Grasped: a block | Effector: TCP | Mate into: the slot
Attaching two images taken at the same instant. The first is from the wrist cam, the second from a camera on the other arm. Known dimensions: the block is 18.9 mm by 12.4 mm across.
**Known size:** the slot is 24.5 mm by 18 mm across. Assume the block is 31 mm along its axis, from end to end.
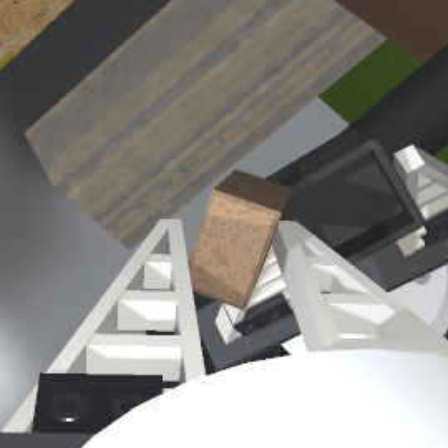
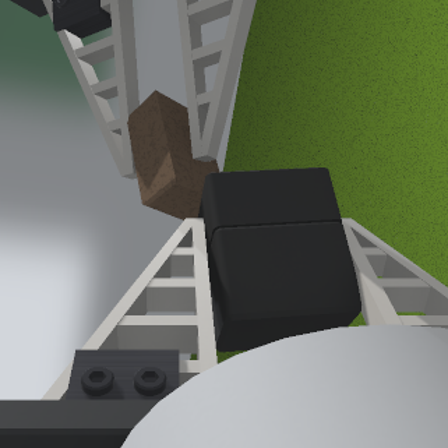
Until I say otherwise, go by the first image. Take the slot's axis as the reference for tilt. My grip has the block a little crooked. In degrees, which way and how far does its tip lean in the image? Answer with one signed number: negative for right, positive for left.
-6°
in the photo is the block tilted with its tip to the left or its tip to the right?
right
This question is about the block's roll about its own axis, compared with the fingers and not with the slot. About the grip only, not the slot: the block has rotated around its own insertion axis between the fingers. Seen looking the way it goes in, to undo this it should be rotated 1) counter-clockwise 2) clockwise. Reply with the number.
1
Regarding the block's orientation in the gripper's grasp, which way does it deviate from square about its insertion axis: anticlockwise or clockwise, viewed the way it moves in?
Clockwise
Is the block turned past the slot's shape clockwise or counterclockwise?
counterclockwise
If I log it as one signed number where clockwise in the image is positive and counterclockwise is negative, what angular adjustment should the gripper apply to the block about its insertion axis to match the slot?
40°
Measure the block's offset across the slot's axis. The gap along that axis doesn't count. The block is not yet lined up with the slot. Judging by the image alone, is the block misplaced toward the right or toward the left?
Toward the left
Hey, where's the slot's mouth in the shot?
(340, 215)
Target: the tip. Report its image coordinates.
(249, 219)
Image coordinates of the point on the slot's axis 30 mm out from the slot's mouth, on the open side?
(358, 249)
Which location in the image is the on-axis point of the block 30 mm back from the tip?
(229, 250)
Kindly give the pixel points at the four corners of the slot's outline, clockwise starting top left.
(268, 209), (372, 149), (415, 221), (310, 277)
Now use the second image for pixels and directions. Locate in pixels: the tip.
(186, 205)
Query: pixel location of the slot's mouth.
(259, 195)
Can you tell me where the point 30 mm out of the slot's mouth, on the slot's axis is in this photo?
(240, 98)
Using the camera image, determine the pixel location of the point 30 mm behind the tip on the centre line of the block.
(166, 119)
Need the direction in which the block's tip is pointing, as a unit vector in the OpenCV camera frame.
[0.17, 0.84, -0.51]
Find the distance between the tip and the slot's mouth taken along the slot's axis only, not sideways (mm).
4 mm
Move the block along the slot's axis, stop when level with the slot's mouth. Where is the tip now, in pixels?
(188, 220)
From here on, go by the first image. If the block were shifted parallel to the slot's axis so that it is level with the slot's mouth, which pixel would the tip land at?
(249, 215)
